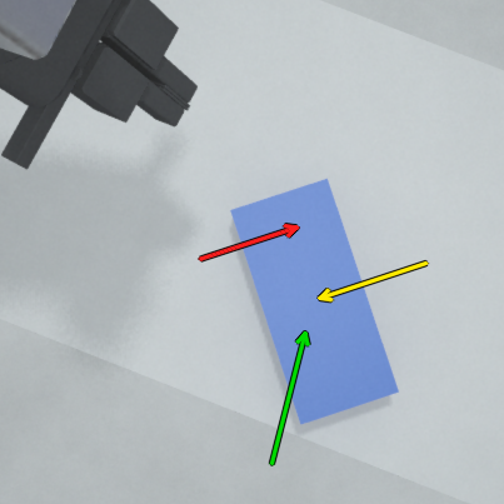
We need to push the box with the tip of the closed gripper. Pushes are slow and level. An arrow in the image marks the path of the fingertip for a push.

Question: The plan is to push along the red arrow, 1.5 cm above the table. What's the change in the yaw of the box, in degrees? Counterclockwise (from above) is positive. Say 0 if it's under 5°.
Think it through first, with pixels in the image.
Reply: The push goes from (200, 258) to (296, 227).
In the image, it goes mostly right.
The center of mass is at (312, 300).
The push's line passes above the center of mass.
Pushing right, above the center of mass, turns it clockwise.
Answer: -28
